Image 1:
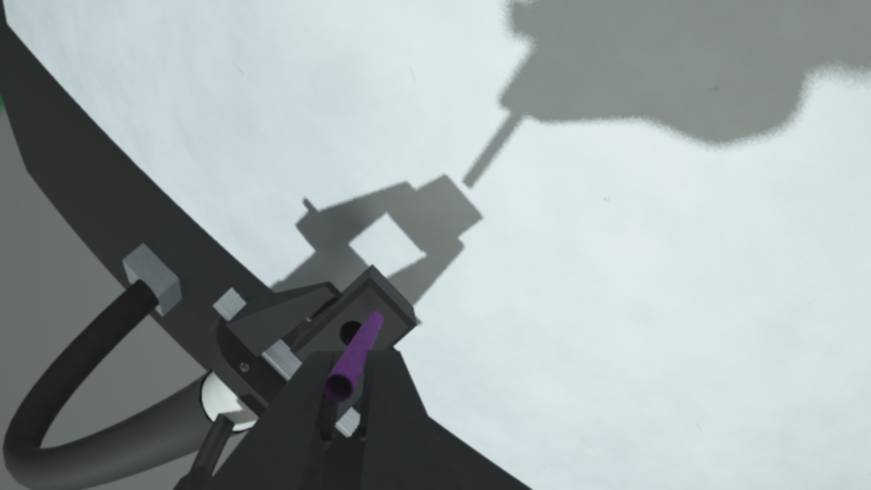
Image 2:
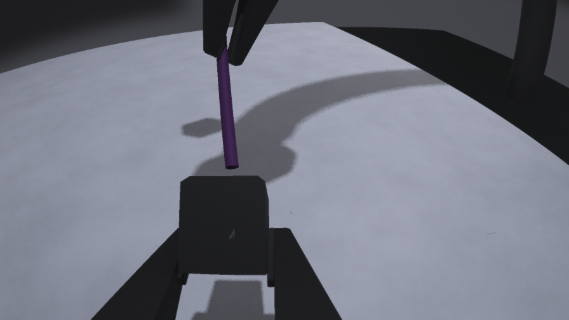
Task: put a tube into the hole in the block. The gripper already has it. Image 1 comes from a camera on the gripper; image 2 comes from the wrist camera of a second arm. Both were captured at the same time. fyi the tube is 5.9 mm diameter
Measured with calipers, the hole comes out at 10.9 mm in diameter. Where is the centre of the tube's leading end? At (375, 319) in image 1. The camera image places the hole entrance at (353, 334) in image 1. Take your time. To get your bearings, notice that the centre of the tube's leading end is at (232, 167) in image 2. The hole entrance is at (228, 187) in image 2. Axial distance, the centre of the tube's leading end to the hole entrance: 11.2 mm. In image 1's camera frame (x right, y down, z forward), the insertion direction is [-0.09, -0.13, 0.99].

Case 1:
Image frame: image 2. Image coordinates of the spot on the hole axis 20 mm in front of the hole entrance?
(229, 138)
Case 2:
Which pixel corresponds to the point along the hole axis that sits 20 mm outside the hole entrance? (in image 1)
(349, 351)
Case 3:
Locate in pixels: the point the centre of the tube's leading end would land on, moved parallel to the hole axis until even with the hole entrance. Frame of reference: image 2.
(231, 192)
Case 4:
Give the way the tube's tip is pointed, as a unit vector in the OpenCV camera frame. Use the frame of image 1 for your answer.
[-0.03, -0.01, 1.00]
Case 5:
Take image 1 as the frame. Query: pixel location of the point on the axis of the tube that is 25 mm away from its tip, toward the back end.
(368, 332)
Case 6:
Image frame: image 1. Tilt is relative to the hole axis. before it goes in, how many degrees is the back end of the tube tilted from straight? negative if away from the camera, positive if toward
+6°
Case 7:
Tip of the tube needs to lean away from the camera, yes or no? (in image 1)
No
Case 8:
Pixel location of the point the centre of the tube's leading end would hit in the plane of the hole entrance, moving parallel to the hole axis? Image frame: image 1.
(376, 311)
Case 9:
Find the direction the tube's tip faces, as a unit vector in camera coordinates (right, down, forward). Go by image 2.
[0.15, 0.95, -0.28]
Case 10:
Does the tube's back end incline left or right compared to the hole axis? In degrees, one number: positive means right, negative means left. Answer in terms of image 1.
-5
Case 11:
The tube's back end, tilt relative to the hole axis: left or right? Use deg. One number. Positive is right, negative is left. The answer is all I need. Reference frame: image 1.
-5
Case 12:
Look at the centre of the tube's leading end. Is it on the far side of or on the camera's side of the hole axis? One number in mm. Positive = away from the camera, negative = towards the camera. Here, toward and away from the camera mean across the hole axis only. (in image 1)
-10.7
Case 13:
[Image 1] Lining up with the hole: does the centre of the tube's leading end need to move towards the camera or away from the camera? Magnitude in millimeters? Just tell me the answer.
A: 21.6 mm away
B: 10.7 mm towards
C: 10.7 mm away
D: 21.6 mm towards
C
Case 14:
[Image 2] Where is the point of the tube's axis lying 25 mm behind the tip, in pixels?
(226, 115)
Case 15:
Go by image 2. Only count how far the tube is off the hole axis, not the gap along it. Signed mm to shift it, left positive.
1.3 mm
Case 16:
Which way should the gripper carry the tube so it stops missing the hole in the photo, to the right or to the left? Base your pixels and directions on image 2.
It should carry it to the left.
